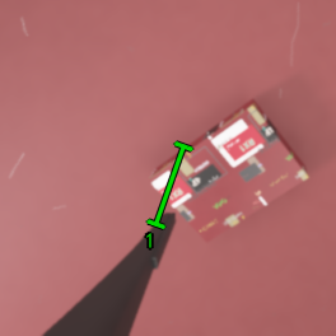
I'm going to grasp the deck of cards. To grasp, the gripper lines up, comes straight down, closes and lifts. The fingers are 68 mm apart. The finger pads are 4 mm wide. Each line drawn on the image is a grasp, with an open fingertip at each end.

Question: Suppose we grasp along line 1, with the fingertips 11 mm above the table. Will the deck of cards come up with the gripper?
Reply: No.
